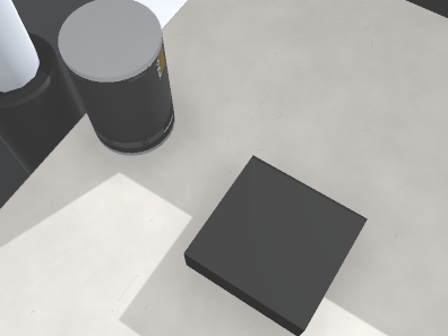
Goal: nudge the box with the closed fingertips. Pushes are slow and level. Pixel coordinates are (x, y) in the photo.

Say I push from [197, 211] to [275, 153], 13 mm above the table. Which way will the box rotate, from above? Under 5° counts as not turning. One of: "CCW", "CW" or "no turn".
CW

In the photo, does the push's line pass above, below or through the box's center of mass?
Above it

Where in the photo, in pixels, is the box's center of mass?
[274, 242]
